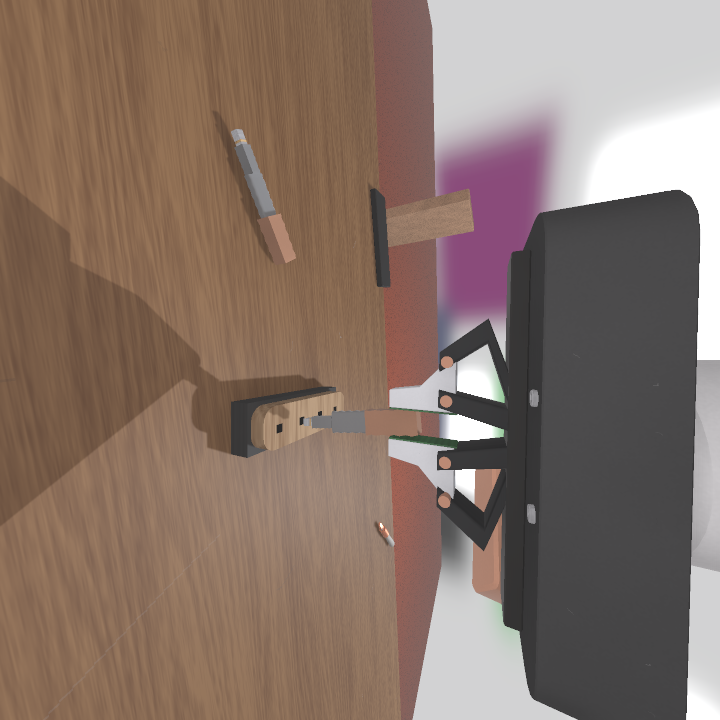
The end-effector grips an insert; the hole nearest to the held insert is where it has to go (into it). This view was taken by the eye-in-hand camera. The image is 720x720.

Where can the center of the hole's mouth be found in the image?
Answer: (302, 420)
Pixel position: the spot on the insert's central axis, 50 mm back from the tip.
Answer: (395, 421)
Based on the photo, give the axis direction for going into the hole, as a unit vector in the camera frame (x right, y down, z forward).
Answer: [-0.91, 0.00, 0.42]
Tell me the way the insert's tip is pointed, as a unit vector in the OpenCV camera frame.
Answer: [-0.90, 0.10, 0.41]
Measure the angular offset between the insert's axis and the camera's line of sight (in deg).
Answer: 52 deg
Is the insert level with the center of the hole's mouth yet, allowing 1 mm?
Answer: No
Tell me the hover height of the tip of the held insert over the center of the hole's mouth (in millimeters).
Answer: 7 mm
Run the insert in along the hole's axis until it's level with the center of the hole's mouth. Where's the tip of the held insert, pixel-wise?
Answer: (295, 420)
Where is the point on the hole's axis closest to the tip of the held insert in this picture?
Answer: (311, 422)
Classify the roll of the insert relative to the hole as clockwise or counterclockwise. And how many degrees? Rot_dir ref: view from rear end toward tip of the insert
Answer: Unclear from this view: probably between 41 deg clockwise and 15 deg counterclockwise. A closer look or another angle would help.
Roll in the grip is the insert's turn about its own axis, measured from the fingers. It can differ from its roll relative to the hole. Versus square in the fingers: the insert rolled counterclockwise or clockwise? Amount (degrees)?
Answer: Can't tell exactly from this view: somewhere between 37 deg clockwise and 18 deg counterclockwise. I'd look again from closer, or from another side.
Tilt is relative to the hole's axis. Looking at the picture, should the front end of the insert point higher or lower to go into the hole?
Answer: higher
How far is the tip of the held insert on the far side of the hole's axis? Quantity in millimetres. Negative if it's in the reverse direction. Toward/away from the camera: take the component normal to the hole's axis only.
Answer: -5
